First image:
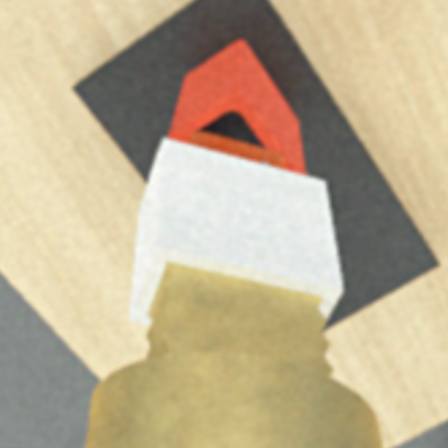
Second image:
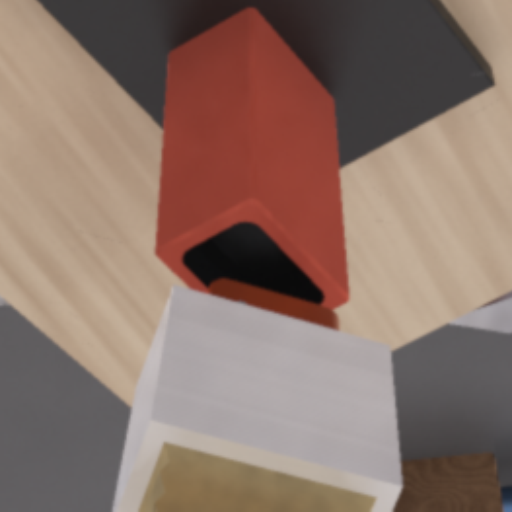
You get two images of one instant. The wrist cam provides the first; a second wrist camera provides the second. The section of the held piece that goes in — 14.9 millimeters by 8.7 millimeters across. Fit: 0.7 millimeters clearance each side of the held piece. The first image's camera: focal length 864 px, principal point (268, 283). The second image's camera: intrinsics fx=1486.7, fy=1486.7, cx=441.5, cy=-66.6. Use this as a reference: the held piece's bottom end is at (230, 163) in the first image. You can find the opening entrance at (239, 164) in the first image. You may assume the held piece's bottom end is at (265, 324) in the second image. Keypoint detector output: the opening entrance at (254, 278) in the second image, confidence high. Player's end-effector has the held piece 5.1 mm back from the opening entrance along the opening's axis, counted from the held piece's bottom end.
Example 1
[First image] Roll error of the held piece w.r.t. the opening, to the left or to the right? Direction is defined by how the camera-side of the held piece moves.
Left

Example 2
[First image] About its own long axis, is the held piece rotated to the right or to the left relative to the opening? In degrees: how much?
Left, 37°

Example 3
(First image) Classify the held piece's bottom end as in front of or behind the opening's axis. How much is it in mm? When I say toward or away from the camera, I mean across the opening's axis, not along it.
In front, 2 mm

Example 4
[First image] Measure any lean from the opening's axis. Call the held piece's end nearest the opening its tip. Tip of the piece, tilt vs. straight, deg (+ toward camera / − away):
15°

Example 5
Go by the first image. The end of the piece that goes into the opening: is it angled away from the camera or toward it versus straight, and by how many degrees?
Toward the camera, 15°

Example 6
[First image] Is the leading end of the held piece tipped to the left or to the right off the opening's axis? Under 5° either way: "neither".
neither

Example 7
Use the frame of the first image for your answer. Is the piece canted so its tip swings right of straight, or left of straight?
Left

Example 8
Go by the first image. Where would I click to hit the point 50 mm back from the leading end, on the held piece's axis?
(239, 428)

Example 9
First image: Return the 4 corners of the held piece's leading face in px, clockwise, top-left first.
(193, 129), (283, 154), (265, 195), (177, 173)

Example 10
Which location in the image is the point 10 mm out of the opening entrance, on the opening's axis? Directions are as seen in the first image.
(237, 187)

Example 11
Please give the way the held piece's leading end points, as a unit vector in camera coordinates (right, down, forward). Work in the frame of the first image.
[-0.05, -0.68, 0.73]

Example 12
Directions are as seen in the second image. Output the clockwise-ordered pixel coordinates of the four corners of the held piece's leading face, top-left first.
(216, 275), (338, 310), (314, 372), (192, 338)

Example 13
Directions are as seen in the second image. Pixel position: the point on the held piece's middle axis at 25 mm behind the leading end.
(257, 470)

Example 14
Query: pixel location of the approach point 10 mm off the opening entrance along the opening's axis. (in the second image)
(255, 347)

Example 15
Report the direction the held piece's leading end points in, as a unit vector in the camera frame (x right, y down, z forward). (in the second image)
[-0.08, -0.30, 0.95]

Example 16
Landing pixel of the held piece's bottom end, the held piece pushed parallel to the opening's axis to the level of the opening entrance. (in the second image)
(265, 290)

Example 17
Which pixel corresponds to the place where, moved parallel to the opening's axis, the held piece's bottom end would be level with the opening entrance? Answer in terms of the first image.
(231, 152)

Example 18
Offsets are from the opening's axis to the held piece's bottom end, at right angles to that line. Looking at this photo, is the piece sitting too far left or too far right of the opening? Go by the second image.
It's sitting too far right.
